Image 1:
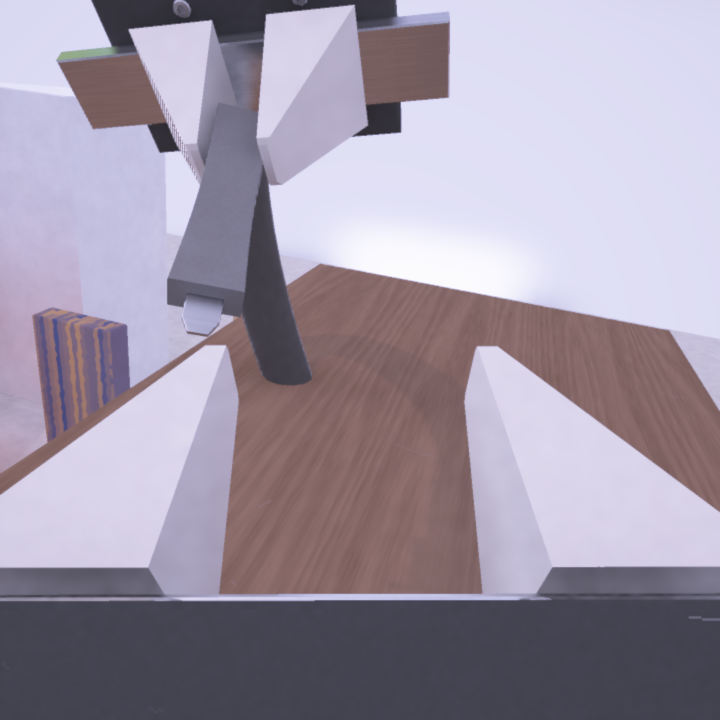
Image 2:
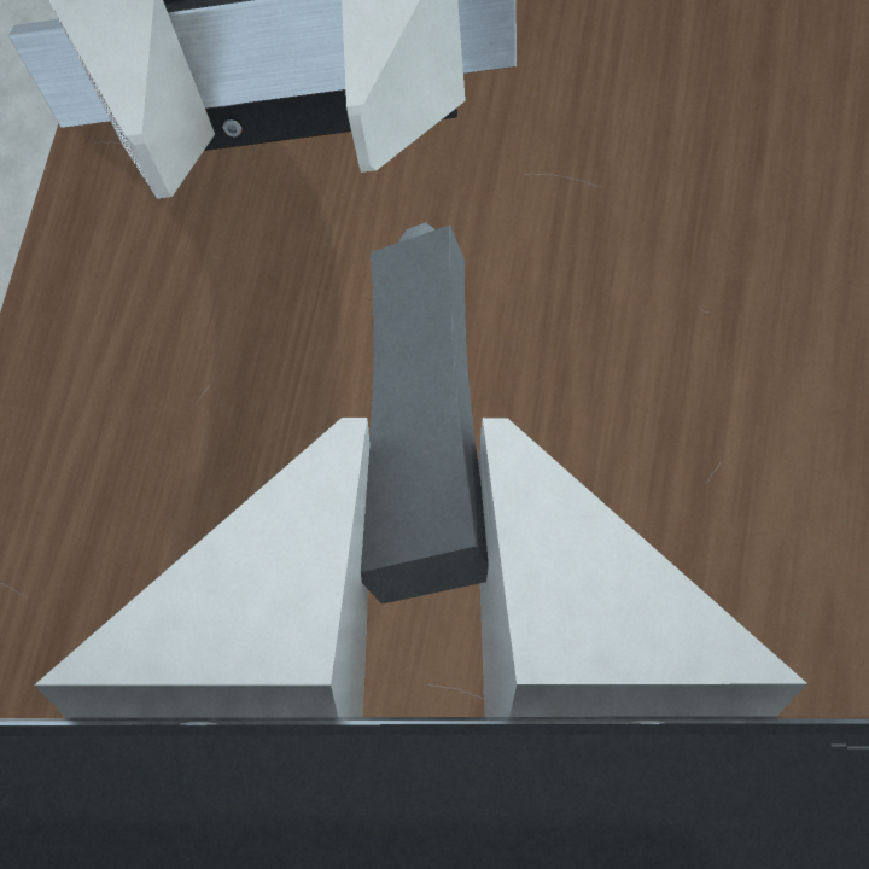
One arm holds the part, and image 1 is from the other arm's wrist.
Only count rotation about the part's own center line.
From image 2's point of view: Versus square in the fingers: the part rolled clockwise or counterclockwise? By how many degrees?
21.4° counterclockwise
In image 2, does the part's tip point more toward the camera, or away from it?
Away
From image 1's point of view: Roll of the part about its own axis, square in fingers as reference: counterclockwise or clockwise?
Clockwise
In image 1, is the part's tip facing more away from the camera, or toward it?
Toward
